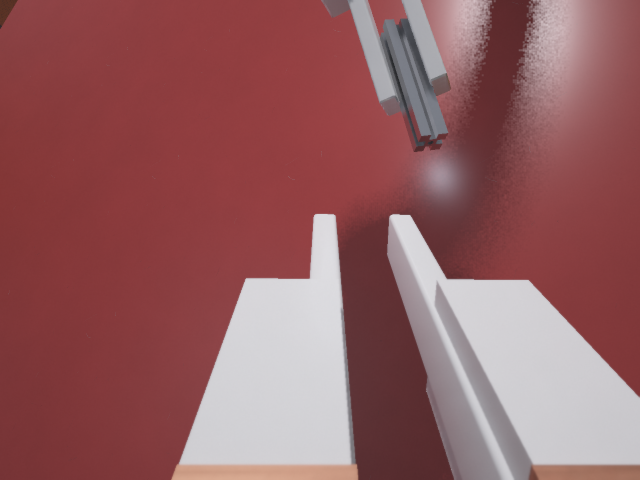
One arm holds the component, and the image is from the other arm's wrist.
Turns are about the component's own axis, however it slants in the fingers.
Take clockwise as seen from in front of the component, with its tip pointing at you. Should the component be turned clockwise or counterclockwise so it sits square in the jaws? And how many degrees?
29 degrees counterclockwise

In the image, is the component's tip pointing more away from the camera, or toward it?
Toward

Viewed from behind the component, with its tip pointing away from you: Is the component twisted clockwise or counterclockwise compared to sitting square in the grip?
Counterclockwise

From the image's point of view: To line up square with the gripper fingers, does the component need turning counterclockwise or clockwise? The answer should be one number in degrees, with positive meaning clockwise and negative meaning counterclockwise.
-29

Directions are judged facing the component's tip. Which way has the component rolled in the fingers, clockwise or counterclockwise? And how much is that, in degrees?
29 degrees clockwise
